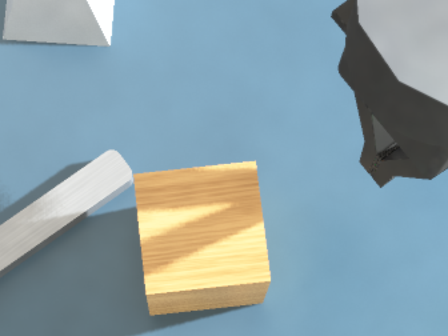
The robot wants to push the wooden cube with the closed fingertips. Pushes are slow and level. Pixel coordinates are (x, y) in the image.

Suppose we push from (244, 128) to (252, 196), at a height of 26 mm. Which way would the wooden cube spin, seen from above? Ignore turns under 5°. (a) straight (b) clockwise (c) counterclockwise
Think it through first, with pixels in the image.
In the image, it goes mostly down.
The center of mass is at (200, 241).
The push's line passes right of the center of mass.
Pushing down, right of the center of mass, turns it clockwise.
Answer: b
